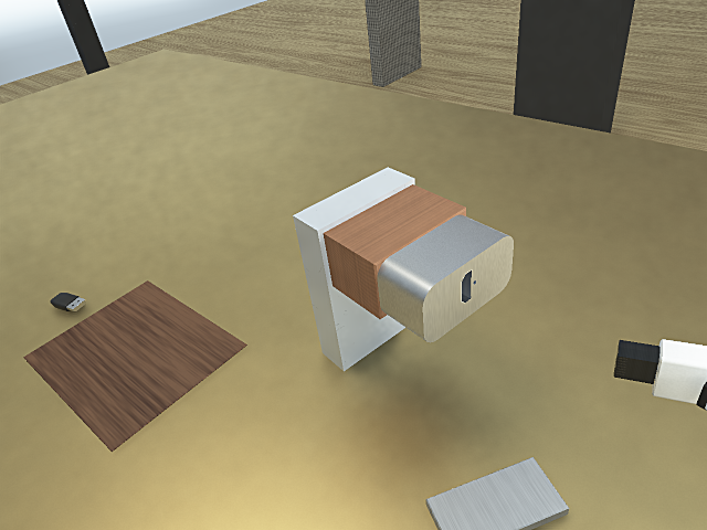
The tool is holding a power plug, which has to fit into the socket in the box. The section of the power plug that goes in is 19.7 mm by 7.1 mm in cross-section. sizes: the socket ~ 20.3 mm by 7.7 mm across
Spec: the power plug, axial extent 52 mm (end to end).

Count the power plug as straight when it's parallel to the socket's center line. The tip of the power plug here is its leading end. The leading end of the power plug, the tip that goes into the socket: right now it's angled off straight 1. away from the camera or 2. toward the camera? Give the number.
2
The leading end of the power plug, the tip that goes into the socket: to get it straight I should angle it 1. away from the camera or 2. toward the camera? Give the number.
1
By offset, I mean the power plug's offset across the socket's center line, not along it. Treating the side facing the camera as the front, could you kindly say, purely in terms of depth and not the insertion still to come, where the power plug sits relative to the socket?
Behind it
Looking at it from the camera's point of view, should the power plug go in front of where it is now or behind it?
front
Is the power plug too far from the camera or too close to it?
Too far from the camera, by 3 mm.
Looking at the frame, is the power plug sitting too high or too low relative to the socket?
Too high
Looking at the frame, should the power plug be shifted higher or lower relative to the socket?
Lower
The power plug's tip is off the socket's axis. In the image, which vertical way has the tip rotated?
Down
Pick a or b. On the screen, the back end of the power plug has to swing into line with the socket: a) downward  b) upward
a
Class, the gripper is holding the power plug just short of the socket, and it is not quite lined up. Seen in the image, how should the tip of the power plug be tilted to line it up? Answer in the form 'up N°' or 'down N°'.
up 21.3°
